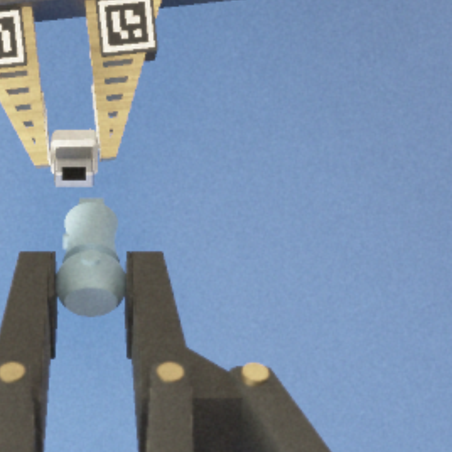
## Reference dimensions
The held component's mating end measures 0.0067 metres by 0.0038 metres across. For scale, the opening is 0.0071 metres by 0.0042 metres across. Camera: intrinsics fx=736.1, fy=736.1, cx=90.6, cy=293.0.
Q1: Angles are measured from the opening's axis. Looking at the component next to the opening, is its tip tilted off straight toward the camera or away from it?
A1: Its tip is tilted off toward the camera.
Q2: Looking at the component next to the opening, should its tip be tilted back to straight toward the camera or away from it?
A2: Its tip should be tilted back away from the camera.
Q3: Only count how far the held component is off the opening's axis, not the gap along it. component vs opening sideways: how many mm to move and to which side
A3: 5 mm, left
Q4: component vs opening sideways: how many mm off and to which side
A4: 5 mm, right
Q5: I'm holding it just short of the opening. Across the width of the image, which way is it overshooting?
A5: To the right.
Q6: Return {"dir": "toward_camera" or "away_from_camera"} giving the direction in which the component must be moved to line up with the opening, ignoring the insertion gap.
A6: {"dir": "toward_camera"}
